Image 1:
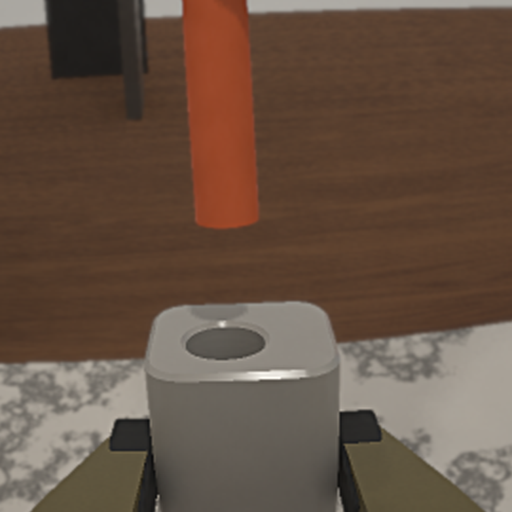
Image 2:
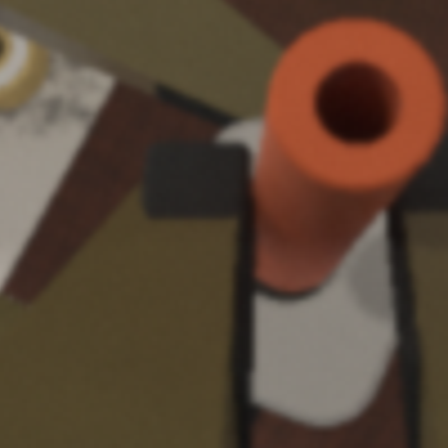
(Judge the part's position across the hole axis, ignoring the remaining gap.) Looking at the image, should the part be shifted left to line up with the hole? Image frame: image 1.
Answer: Yes
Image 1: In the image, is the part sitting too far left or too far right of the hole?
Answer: Right
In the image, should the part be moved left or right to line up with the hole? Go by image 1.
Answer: Left
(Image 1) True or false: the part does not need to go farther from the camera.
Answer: True
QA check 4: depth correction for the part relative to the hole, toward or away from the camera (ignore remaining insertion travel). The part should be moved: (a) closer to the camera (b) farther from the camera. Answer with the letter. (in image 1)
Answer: a
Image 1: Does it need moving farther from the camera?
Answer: No.
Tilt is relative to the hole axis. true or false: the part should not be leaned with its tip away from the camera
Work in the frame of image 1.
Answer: false
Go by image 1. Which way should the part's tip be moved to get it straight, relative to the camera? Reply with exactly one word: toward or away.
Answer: away
